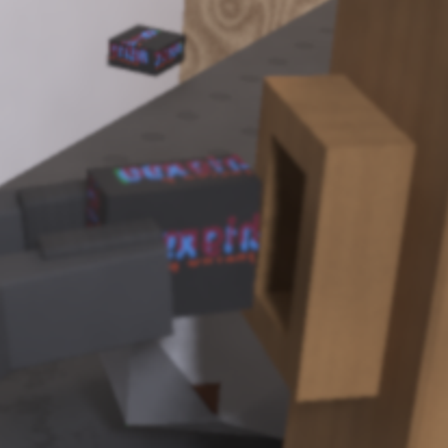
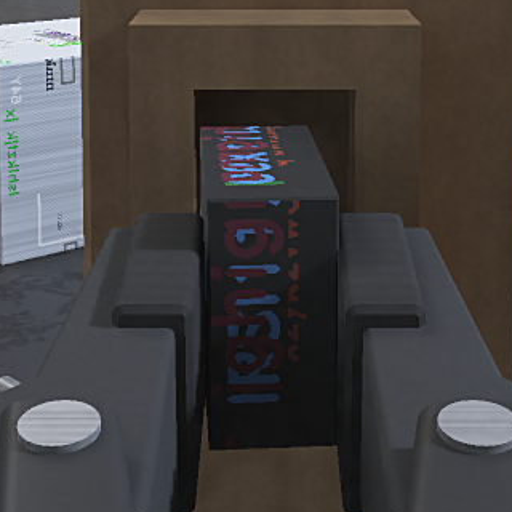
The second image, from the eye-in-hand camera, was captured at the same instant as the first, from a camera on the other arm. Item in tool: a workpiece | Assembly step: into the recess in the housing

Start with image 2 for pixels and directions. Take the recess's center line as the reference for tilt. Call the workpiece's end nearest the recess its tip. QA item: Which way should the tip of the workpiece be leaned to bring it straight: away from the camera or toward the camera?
The tip should be leaned 1.7° away from the camera.

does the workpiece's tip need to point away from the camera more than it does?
yes

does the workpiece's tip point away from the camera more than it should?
no

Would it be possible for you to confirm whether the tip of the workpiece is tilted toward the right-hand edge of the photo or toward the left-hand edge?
It is tilted toward the left-hand edge.

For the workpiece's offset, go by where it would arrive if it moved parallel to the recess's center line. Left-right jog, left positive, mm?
-2.0 mm

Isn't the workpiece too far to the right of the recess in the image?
No

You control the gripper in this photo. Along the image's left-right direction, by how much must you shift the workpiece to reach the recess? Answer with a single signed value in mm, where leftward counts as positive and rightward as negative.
-2.0 mm
